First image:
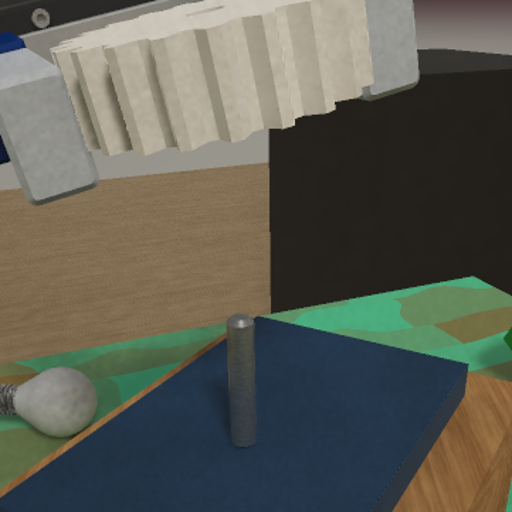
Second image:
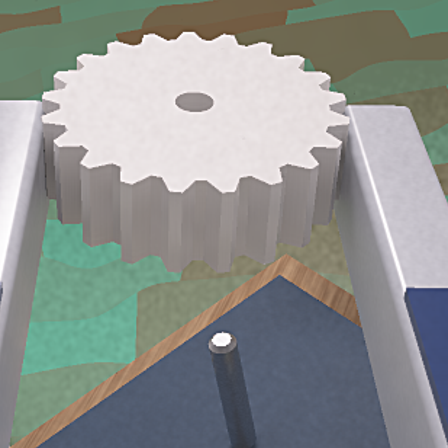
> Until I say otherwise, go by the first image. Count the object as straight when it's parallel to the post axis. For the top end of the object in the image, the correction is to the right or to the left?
right
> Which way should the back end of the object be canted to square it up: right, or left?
It should be canted right.
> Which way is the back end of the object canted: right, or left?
It's canted left.
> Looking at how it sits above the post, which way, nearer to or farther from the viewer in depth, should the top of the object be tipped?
Away from the viewer
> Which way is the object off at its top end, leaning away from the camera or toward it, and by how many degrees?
Toward the camera, 4°
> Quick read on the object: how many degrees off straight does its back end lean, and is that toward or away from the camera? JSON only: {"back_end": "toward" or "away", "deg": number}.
{"back_end": "toward", "deg": 4}
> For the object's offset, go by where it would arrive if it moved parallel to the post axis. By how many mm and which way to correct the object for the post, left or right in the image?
1 mm right
